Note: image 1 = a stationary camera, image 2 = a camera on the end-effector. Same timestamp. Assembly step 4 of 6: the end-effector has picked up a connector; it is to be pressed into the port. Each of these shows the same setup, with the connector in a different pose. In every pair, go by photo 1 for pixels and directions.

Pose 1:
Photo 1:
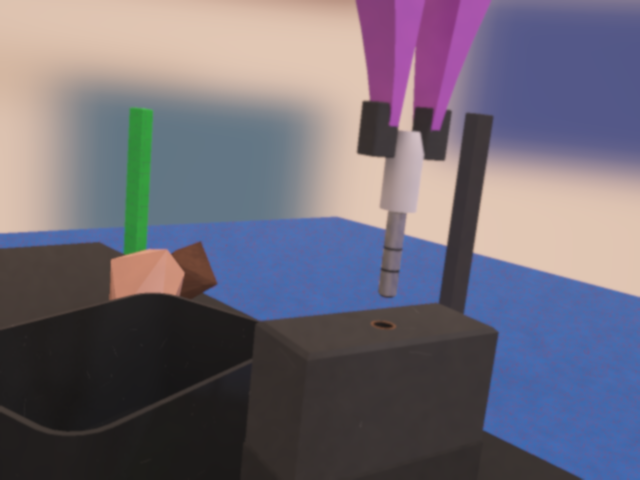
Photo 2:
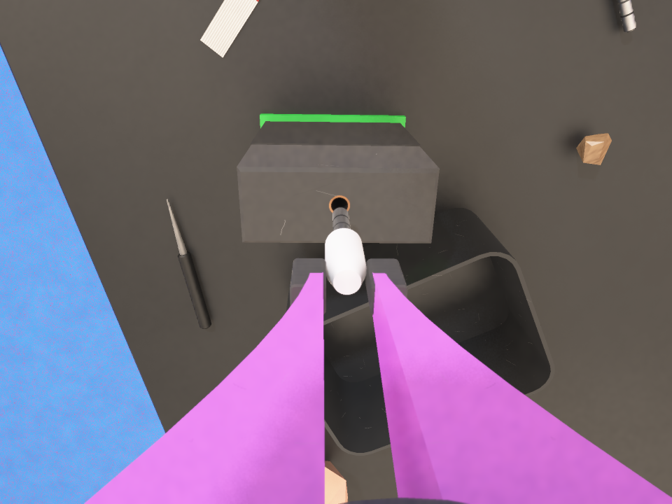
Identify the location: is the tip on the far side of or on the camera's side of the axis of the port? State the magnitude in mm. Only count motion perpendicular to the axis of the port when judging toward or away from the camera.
0.0 mm

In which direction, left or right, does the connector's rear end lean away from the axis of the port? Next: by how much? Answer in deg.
0 deg

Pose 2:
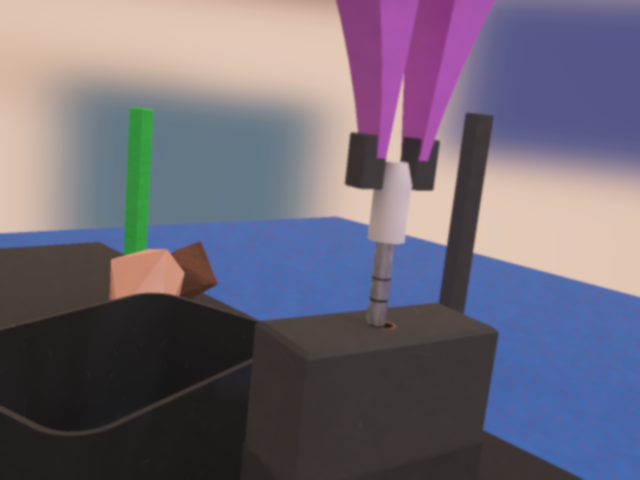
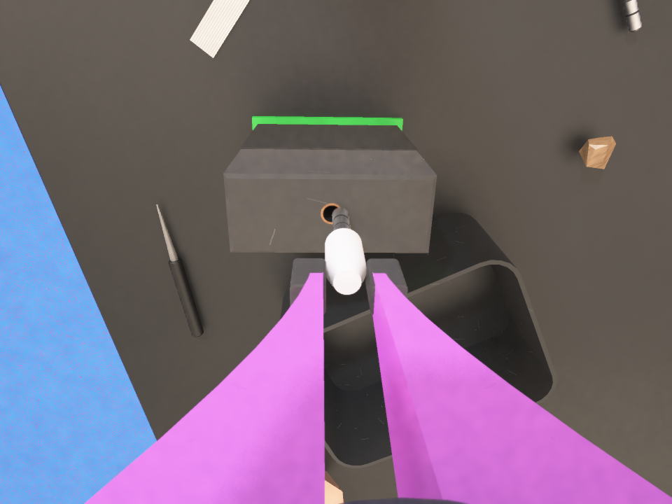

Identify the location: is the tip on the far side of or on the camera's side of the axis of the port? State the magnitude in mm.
Camera's side, 2.0 mm

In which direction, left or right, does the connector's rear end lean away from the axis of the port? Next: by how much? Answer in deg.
0 deg

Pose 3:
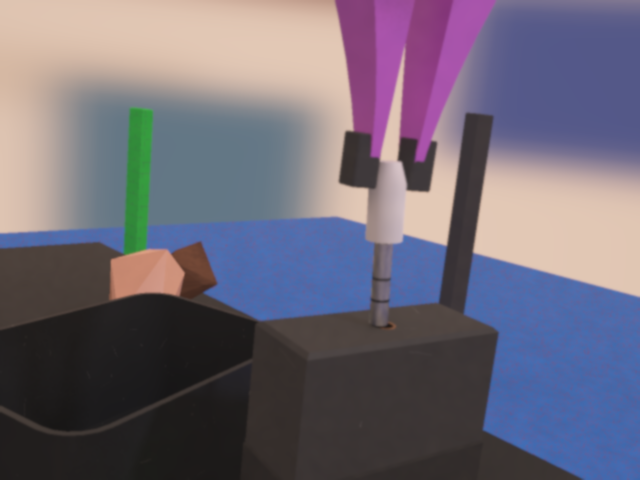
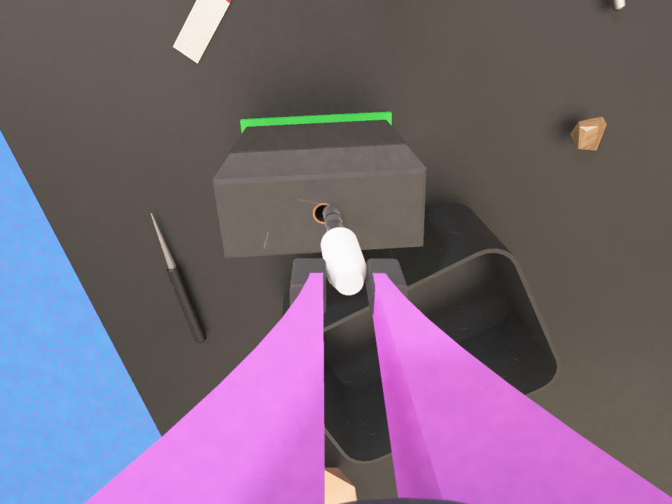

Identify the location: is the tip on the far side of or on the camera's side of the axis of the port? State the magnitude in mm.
Camera's side, 2.2 mm

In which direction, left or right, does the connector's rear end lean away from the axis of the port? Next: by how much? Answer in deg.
Left, 3 deg

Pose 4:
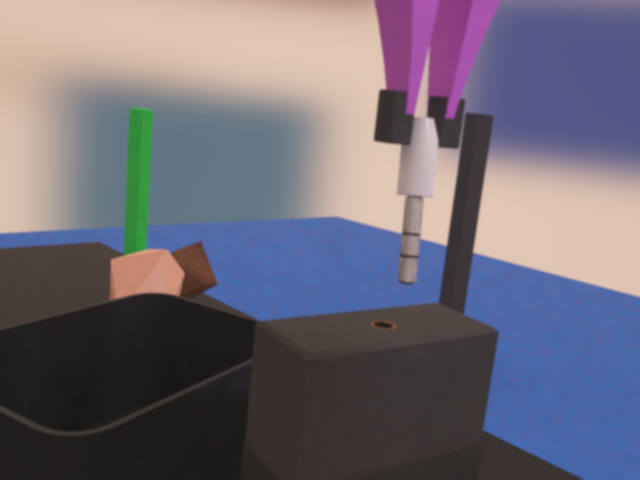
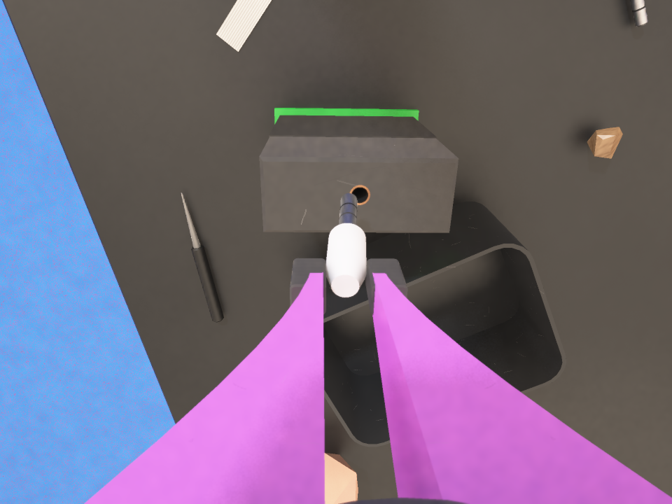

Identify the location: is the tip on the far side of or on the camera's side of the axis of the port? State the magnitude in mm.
Far side, 1.3 mm

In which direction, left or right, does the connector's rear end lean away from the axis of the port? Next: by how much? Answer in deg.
Left, 2 deg

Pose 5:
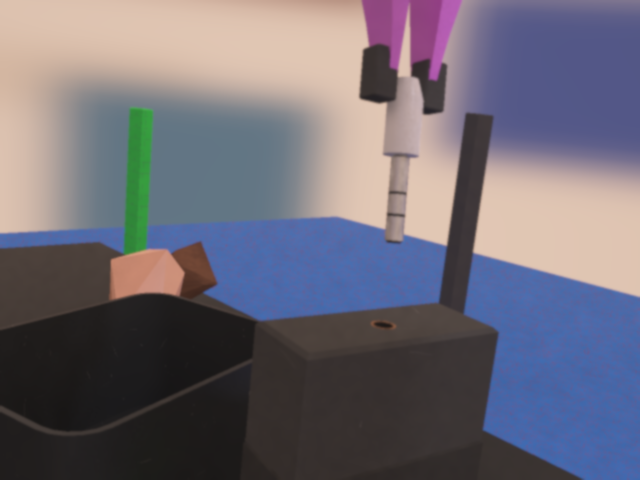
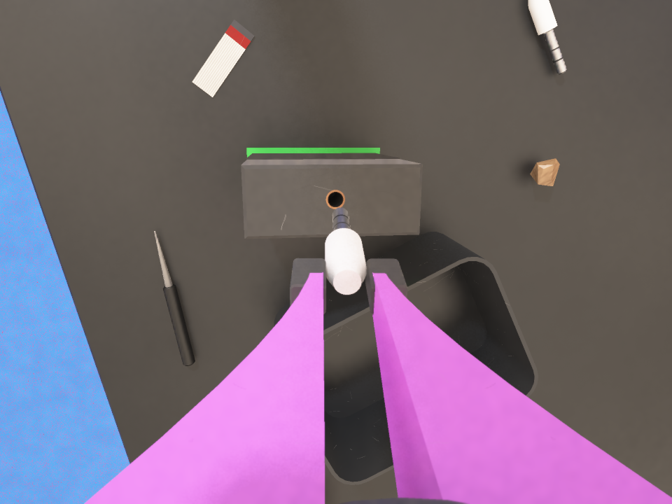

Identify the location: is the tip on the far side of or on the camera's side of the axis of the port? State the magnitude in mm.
Far side, 2.5 mm

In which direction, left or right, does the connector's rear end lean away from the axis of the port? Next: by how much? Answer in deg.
Left, 3 deg
